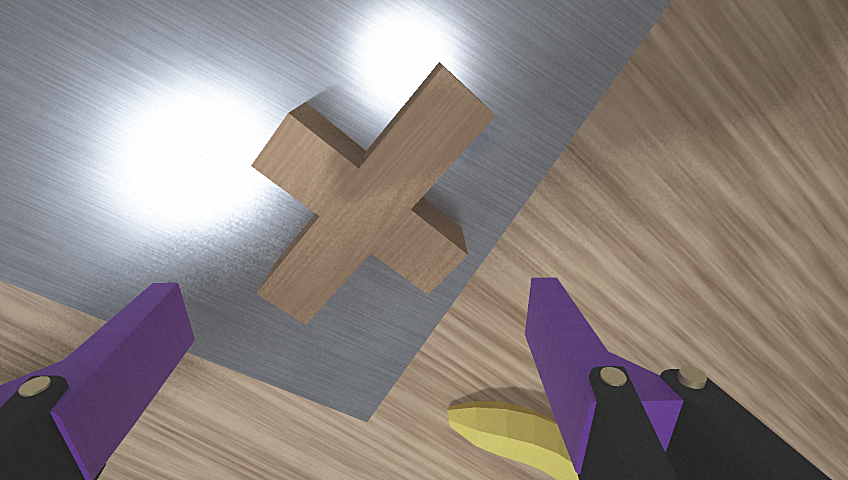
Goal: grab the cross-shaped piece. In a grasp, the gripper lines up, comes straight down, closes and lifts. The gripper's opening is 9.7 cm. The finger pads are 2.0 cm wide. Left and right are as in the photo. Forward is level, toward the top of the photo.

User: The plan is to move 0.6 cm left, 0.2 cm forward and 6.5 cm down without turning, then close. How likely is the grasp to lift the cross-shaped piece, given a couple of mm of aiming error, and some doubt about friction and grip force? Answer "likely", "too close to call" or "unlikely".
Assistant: unlikely
